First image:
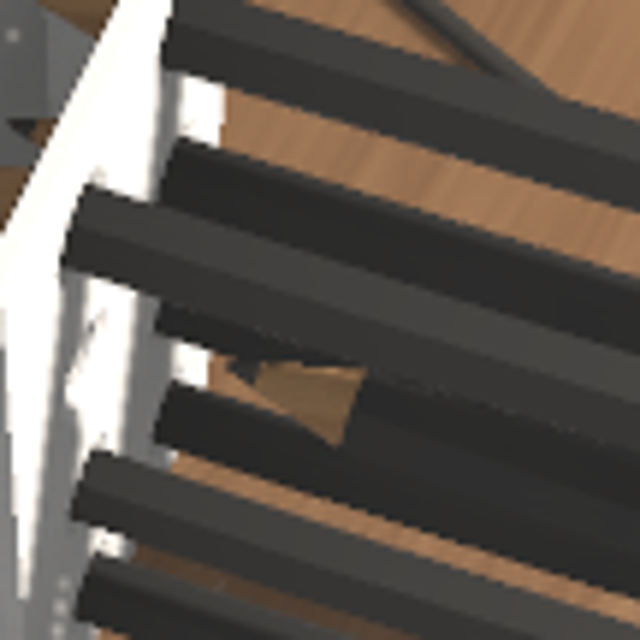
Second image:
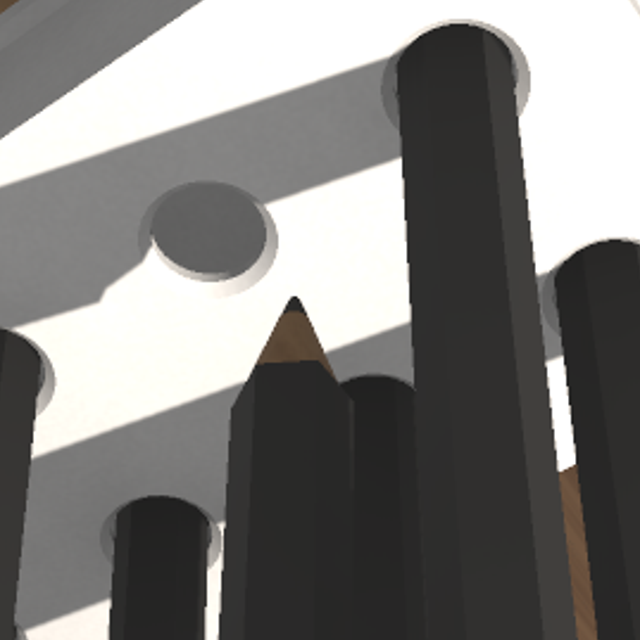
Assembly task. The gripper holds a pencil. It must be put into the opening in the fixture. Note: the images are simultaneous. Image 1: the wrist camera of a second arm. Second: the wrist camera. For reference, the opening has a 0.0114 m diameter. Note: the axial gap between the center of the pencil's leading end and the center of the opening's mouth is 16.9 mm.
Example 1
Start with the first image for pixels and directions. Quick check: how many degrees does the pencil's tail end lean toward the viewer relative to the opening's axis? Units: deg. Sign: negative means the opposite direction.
1
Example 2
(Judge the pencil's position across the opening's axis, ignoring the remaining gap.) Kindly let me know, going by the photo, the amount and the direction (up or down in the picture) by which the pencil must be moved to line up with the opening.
Down, 5.2 mm
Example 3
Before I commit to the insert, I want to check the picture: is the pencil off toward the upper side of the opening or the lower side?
It's off toward the upper side in the picture.
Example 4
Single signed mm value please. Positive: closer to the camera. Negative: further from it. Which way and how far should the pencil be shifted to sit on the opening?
-8.8
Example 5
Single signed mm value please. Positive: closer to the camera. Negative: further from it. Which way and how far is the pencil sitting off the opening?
8.8
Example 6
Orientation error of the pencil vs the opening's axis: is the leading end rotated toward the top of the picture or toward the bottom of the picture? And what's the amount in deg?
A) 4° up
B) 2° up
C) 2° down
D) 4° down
B
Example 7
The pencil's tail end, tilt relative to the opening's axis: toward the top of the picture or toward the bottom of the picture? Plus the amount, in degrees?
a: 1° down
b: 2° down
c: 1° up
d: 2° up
b
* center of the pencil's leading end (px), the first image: (227, 364)
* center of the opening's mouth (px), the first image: (85, 366)
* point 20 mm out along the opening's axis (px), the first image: (249, 421)
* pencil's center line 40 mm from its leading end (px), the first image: (571, 487)
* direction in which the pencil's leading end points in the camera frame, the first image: [-0.91, -0.31, 0.28]
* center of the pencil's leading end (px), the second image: (294, 301)
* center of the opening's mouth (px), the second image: (208, 241)
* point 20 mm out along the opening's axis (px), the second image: (203, 373)
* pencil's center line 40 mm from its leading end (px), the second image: (286, 603)
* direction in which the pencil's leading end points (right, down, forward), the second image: [0.02, -0.77, 0.64]
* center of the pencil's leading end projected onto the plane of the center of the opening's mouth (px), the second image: (294, 190)
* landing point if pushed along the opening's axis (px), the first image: (84, 317)
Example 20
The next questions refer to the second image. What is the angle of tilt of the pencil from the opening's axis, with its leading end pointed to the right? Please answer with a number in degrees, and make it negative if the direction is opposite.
1
